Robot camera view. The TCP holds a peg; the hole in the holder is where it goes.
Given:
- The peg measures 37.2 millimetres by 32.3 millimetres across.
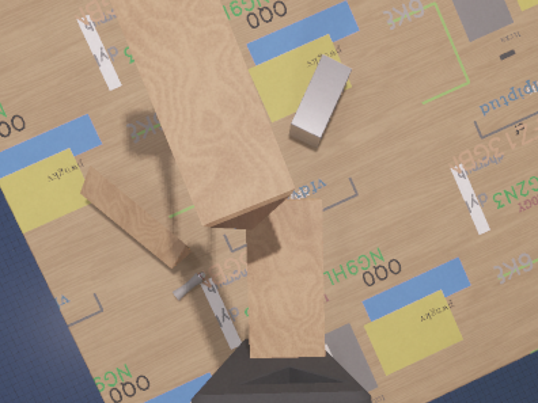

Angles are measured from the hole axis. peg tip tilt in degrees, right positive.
20

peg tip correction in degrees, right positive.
-20

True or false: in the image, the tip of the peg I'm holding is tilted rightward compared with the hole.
True

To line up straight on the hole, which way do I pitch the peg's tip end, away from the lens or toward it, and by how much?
Away from the lens, 2°

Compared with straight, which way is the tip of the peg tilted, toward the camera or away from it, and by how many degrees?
Toward the camera, 2°

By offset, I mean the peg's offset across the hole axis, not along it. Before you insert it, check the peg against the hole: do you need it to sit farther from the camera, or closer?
Closer

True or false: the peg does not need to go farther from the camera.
True

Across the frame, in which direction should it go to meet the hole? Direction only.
right

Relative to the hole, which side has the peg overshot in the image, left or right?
Left
